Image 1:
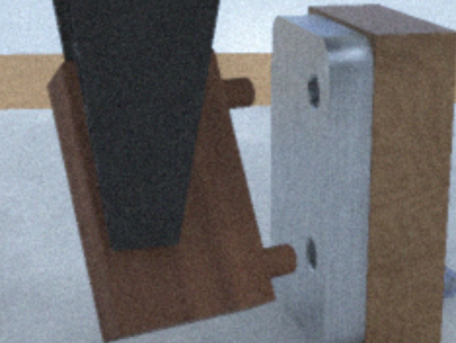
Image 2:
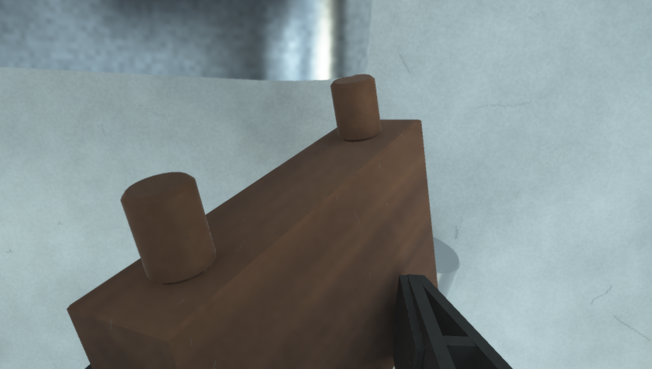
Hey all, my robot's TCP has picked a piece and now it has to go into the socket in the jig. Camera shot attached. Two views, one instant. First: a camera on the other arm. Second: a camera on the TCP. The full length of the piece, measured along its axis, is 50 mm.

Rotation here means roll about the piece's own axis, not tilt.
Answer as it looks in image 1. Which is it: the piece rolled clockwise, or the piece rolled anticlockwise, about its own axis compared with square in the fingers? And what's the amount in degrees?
anticlockwise, 30 deg

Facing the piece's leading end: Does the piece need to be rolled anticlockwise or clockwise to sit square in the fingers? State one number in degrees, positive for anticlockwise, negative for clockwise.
30
